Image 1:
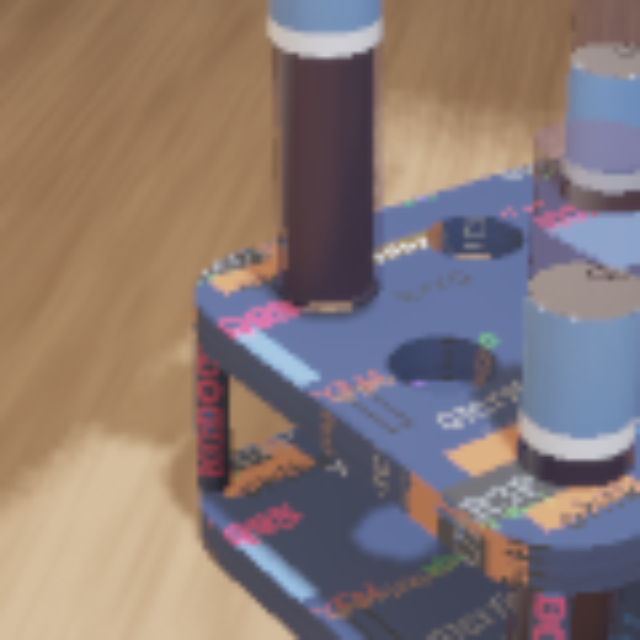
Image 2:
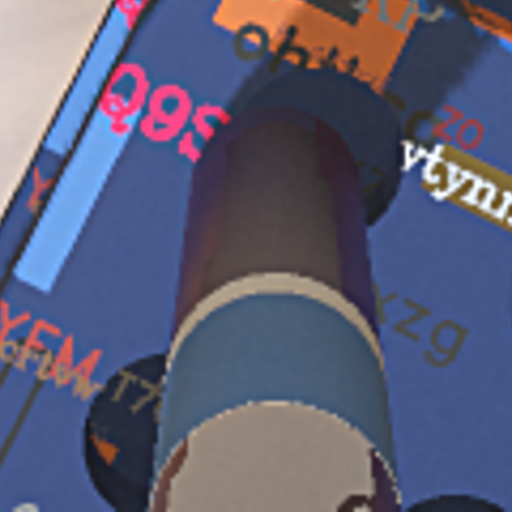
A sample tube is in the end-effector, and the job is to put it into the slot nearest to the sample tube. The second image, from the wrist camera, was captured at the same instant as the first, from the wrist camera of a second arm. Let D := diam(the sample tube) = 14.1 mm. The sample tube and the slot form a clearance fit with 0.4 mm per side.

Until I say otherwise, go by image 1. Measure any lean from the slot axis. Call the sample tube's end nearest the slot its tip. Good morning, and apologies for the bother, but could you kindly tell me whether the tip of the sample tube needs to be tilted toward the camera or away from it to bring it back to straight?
Toward

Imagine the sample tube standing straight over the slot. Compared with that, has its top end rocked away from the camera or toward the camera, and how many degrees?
Toward the camera, 2 degrees.

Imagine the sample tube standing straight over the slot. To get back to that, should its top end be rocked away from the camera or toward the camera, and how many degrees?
Away from the camera, 2 degrees.

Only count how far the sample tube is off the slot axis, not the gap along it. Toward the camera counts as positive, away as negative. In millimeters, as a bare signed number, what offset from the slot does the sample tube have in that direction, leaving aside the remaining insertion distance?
4
